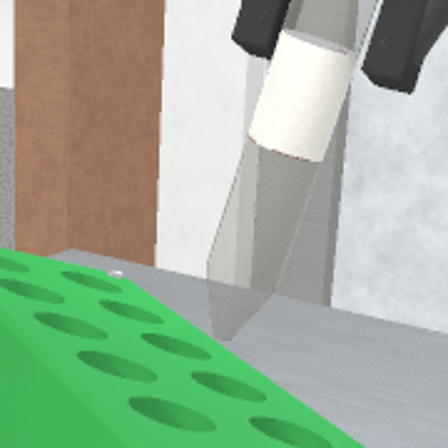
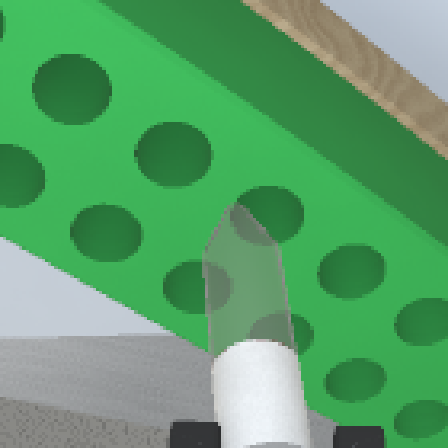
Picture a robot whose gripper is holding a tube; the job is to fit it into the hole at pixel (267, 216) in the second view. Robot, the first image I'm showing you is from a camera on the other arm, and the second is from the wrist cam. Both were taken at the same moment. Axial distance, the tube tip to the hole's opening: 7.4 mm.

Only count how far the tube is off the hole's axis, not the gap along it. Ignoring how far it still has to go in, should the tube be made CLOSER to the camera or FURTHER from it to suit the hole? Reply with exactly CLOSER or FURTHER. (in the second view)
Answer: FURTHER
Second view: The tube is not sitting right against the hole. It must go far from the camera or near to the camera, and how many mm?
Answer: Far from the camera, by 7 mm.
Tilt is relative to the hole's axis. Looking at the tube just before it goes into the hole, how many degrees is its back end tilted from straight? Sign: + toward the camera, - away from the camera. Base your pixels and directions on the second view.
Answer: -8°
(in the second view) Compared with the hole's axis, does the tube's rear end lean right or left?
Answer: right
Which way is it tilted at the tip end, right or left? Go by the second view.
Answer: left
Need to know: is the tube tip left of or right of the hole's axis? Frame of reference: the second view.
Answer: left
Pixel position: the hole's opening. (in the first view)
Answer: [228, 386]
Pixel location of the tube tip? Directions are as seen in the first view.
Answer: [221, 337]
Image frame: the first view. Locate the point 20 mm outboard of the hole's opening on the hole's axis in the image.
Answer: [259, 292]
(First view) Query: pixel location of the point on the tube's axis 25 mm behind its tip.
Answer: [259, 224]
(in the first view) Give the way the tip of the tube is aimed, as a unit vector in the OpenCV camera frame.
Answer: [-0.30, 0.87, 0.39]
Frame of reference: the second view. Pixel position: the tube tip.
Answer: [235, 210]
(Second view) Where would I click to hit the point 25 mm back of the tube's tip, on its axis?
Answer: [246, 299]
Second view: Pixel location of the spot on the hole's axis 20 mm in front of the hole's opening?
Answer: [272, 272]
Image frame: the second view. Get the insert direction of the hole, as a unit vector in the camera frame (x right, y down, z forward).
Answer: [-0.04, -0.66, 0.75]
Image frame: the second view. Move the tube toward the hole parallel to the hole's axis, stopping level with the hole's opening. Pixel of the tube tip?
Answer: [234, 190]
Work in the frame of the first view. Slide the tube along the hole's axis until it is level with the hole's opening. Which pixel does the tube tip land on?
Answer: [210, 370]
